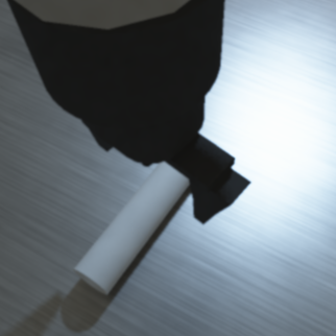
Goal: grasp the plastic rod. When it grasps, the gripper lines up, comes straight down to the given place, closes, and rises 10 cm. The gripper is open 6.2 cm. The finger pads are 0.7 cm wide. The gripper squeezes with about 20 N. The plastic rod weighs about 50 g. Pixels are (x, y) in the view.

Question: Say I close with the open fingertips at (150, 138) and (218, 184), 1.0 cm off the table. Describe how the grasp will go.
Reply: It's held firmly, and lifts cleanly.
